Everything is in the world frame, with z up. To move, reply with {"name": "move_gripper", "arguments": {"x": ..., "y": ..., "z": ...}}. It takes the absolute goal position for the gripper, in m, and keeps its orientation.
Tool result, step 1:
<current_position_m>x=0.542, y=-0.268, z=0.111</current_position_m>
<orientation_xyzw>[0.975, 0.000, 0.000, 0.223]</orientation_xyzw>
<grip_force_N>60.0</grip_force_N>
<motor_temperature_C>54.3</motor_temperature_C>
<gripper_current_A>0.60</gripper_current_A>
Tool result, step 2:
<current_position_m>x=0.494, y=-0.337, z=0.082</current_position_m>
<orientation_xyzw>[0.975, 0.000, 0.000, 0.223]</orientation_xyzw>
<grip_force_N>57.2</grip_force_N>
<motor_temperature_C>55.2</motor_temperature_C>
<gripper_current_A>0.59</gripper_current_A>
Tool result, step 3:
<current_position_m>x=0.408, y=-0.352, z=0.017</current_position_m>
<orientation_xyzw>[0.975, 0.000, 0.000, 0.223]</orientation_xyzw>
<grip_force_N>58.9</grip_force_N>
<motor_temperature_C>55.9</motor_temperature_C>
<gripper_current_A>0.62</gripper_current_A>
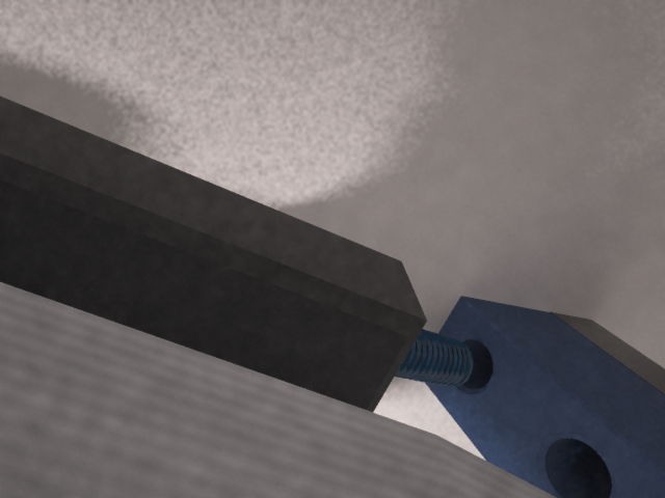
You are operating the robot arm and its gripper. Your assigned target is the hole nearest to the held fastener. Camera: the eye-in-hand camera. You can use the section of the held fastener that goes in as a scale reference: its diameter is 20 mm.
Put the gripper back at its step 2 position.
{"name": "move_gripper", "arguments": {"x": 0.494, "y": -0.337, "z": 0.082}}
